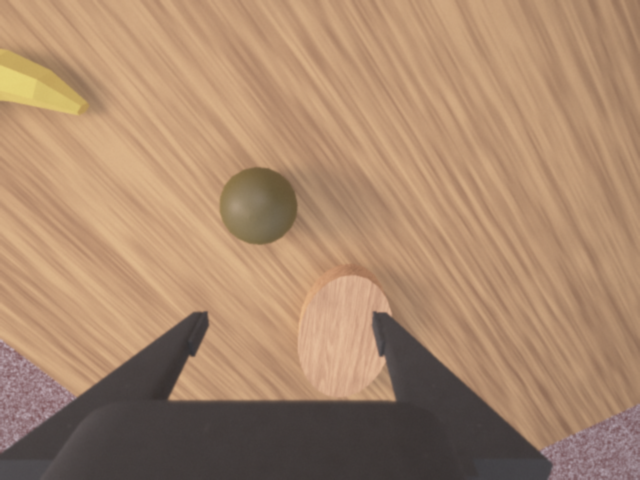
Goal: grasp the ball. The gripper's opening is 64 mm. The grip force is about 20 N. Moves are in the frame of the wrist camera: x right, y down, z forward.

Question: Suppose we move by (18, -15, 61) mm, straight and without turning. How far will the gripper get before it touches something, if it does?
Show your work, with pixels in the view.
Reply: Path of the gripper's tip: (290, 318) to (332, 268)
Height above the table: 132 mm to 69 mm
Nothing is in the way.
Answer: All the way

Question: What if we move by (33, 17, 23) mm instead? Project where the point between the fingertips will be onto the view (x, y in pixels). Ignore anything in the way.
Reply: (367, 345)

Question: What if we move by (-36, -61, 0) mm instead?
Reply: (200, 162)

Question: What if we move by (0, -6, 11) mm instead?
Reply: (292, 299)

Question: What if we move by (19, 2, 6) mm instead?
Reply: (338, 319)
